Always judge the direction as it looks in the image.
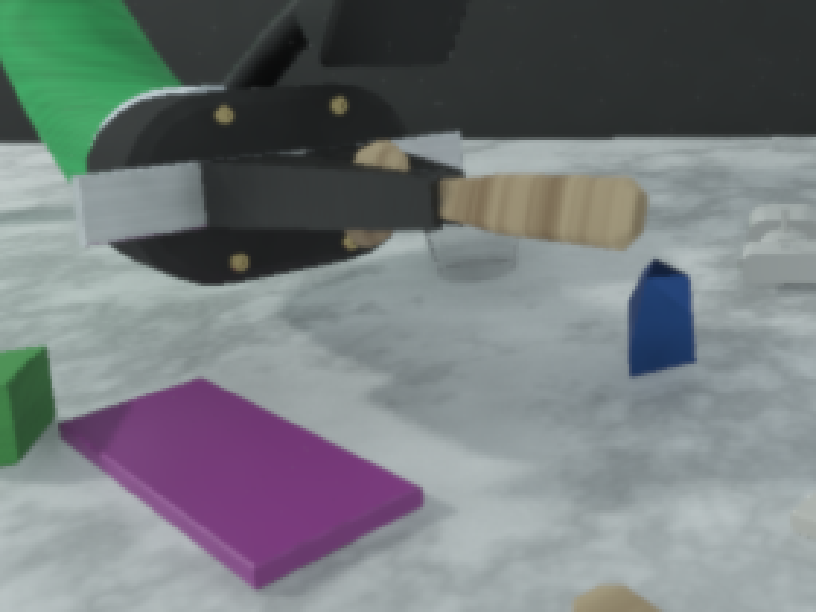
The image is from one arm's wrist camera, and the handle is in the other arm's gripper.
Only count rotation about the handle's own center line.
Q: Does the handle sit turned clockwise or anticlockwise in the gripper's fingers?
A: clockwise

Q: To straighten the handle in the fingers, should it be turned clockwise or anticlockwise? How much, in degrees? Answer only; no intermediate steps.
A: 18 degrees anticlockwise
